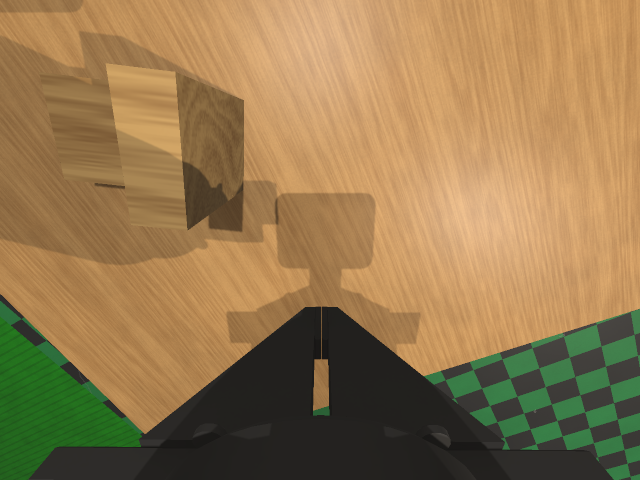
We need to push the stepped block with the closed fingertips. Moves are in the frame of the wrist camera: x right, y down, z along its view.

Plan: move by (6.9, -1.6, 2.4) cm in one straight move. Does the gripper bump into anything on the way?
No.

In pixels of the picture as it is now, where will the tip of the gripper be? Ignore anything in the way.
(470, 266)
